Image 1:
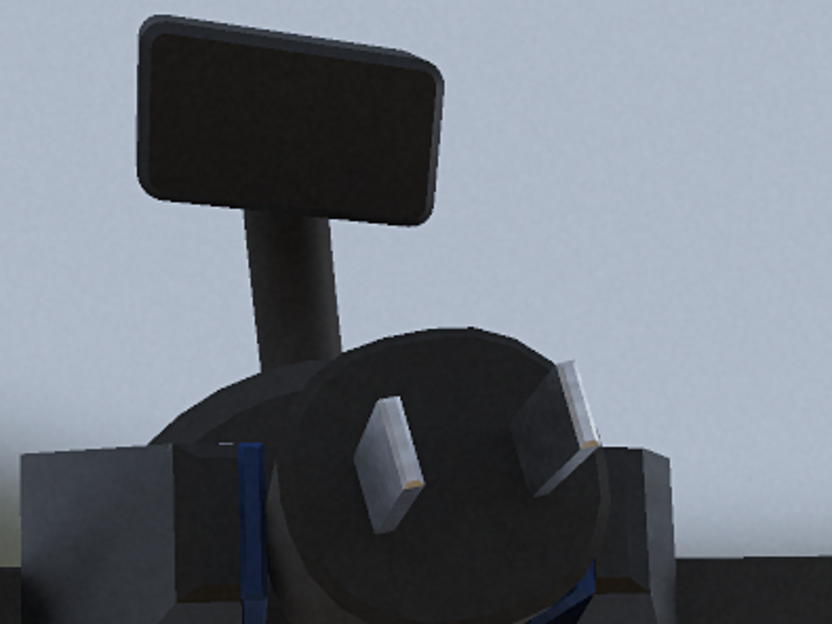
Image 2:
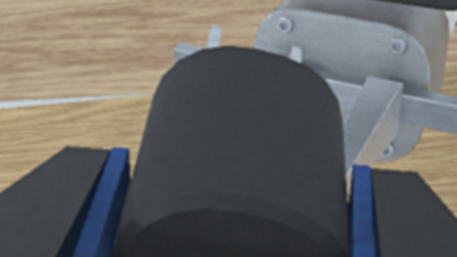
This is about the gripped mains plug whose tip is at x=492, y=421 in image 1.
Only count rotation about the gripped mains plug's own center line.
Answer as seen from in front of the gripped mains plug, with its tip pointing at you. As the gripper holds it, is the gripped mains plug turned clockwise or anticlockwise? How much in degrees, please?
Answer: 13° anticlockwise
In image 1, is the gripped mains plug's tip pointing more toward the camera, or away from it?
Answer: toward
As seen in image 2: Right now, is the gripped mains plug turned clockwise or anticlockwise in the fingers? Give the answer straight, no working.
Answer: clockwise
